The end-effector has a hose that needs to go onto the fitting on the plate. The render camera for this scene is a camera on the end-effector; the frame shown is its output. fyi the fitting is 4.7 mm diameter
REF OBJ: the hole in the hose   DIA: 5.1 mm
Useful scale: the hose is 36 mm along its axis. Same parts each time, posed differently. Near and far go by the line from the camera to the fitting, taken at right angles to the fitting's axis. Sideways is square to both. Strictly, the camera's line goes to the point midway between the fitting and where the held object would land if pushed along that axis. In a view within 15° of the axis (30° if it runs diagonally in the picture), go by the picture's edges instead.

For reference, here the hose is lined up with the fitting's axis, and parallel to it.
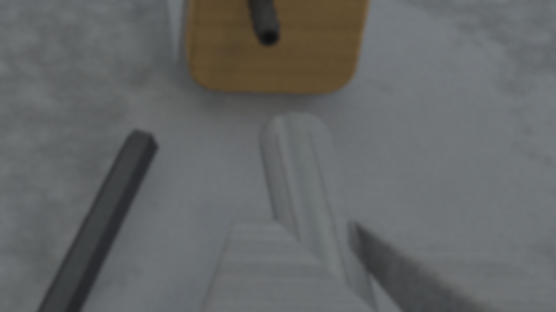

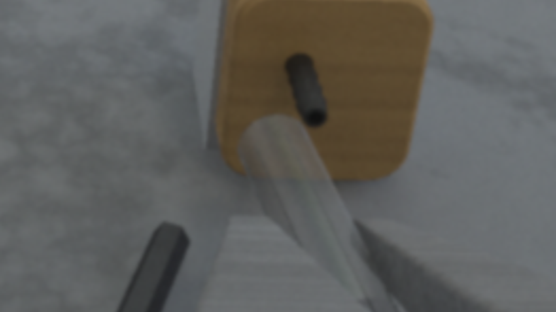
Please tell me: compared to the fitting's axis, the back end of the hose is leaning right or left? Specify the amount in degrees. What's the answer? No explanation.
8° right
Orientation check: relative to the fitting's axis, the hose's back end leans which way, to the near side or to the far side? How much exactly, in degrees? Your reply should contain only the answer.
3° to the far side

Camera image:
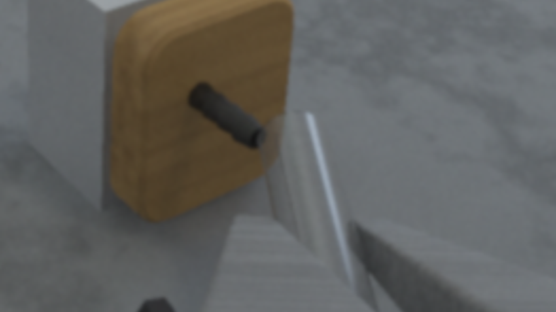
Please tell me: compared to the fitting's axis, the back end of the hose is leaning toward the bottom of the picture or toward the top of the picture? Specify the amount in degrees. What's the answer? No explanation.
27° down
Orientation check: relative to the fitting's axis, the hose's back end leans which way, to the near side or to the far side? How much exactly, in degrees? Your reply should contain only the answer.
22° to the near side

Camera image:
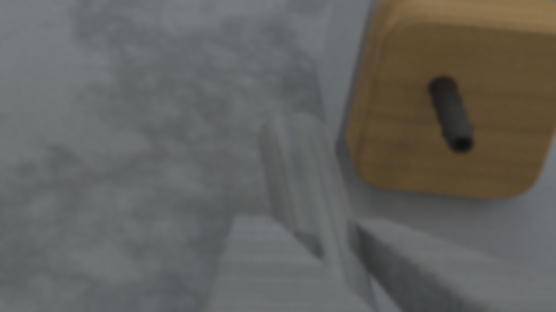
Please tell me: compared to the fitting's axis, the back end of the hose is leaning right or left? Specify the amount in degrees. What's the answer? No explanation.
3° right
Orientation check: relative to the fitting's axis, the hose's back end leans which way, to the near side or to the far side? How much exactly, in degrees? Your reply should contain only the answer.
1° to the far side

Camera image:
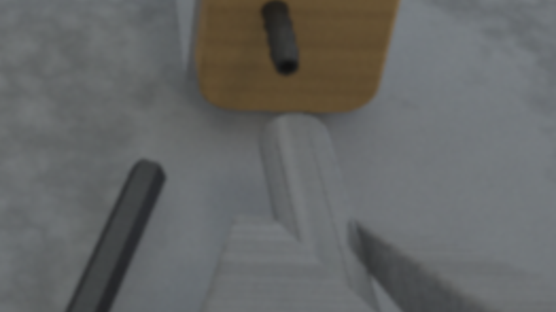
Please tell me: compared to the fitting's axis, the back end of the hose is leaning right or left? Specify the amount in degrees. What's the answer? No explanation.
2° right
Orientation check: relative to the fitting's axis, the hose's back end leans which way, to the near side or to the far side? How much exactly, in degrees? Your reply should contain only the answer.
6° to the near side

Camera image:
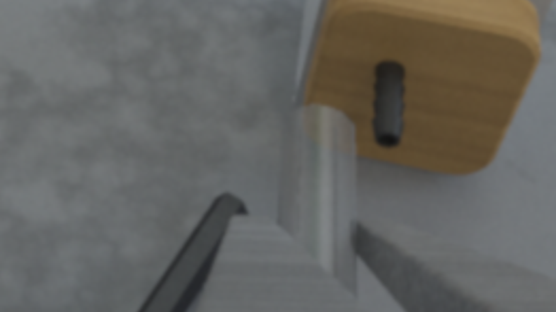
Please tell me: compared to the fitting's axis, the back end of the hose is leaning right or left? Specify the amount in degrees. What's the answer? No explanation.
3° right
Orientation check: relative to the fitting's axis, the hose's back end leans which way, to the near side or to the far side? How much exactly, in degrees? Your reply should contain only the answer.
0°

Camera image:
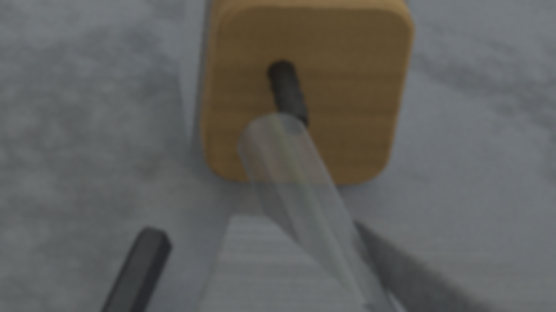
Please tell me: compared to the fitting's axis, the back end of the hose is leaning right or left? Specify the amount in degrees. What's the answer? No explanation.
8° right
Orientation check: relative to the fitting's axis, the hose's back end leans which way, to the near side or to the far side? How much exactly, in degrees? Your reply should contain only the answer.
4° to the far side

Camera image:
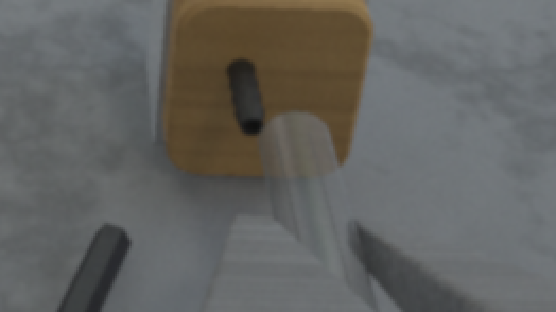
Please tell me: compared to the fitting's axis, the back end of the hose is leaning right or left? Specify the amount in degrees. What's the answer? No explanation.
0°
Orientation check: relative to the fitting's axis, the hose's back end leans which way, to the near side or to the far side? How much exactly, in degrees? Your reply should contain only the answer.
0°
